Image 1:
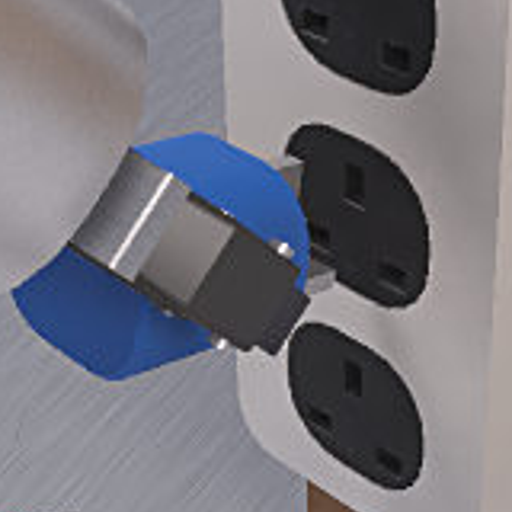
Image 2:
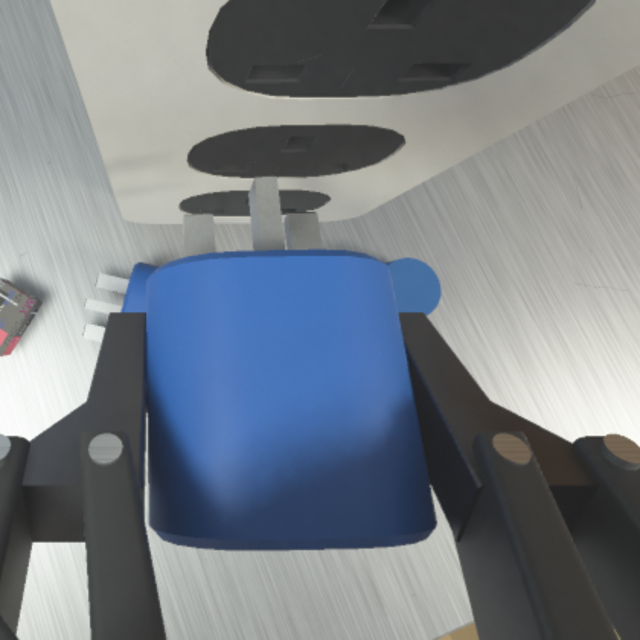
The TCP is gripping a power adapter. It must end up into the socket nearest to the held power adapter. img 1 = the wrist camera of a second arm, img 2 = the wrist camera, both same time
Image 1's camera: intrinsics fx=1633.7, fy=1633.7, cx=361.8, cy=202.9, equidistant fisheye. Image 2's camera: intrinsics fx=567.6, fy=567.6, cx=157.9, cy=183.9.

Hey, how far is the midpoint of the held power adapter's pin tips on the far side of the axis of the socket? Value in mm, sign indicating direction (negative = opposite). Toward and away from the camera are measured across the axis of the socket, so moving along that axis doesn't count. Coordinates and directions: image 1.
5
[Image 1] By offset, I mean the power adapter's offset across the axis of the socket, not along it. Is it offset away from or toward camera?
Away
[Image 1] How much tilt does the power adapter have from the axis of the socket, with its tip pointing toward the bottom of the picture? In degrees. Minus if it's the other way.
7
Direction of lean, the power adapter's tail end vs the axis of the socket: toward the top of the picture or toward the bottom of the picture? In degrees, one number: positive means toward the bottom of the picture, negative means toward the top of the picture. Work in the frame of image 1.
-7
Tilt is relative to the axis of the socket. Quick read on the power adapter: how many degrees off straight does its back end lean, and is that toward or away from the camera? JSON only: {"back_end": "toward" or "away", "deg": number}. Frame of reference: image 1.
{"back_end": "toward", "deg": 6}
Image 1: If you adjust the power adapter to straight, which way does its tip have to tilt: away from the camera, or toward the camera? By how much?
Toward the camera, 6 degrees
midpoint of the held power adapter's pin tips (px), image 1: (291, 210)
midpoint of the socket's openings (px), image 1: (352, 216)
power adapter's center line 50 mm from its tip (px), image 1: (97, 268)
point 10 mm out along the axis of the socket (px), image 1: (317, 234)
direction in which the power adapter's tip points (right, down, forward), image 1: [0.69, -0.21, 0.69]
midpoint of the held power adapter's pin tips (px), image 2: (255, 198)
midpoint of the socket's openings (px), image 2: (290, 155)
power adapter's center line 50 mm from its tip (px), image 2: (282, 481)
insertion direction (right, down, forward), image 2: [-0.01, -0.97, 0.24]
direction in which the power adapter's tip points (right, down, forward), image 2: [-0.02, -0.92, 0.40]
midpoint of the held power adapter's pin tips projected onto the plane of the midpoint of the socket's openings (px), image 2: (253, 153)
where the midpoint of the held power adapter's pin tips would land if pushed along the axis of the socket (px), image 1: (325, 193)
